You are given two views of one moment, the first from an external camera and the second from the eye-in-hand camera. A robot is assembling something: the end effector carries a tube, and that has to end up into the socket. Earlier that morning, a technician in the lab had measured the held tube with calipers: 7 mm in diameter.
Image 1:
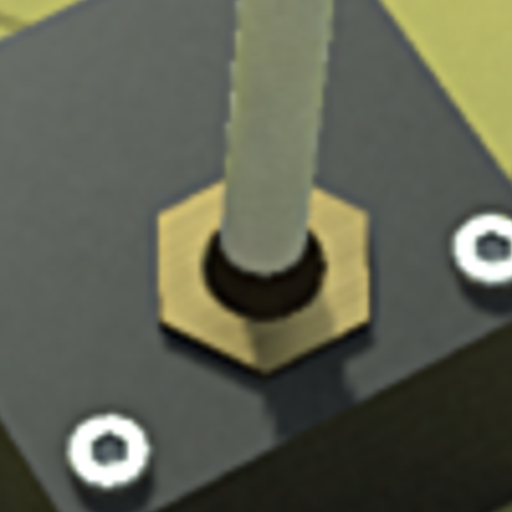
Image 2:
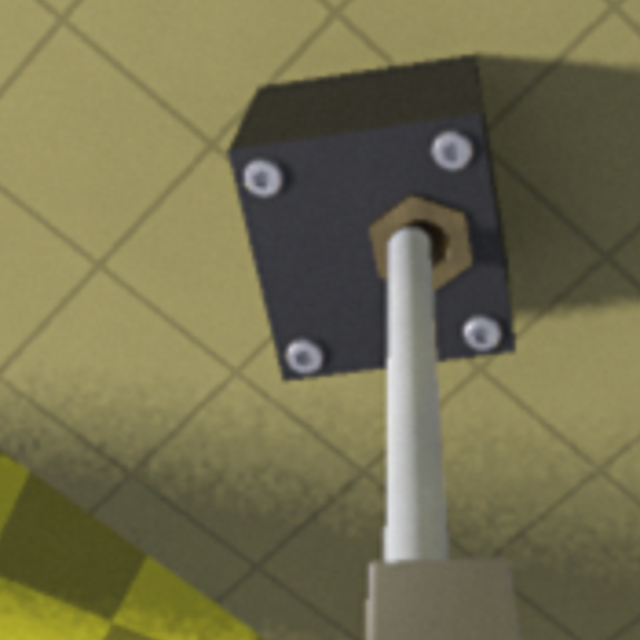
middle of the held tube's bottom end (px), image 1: [263, 234]
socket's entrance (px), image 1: [263, 266]
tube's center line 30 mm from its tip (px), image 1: [281, 52]
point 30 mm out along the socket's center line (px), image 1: [275, 72]
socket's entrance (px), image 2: [421, 245]
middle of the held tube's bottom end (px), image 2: [409, 246]
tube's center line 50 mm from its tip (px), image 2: [413, 405]
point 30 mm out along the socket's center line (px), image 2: [416, 331]
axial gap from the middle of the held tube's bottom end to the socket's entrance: 0.0016 m
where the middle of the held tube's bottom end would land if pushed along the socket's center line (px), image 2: [410, 242]
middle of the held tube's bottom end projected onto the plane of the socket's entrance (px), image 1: [262, 243]

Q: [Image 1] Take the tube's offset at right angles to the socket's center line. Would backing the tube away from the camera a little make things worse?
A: Yes

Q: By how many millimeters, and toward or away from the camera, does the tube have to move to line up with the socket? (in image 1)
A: 2.0 mm toward the camera.

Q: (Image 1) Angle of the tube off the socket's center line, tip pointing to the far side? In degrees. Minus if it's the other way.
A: 2
